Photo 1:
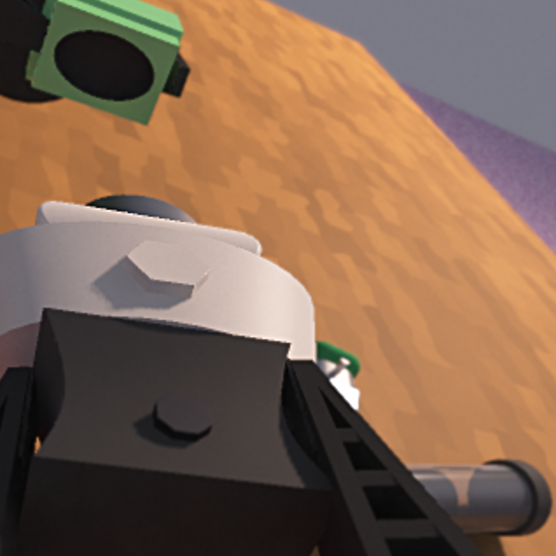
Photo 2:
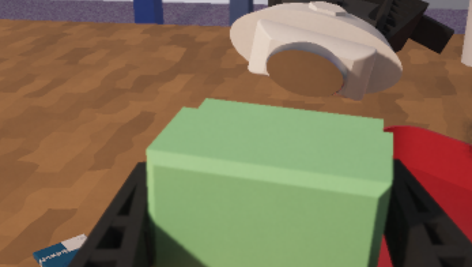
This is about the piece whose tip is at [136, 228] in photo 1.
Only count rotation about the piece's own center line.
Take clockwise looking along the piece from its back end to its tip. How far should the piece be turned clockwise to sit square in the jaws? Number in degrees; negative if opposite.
-13

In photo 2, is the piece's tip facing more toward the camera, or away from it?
Toward
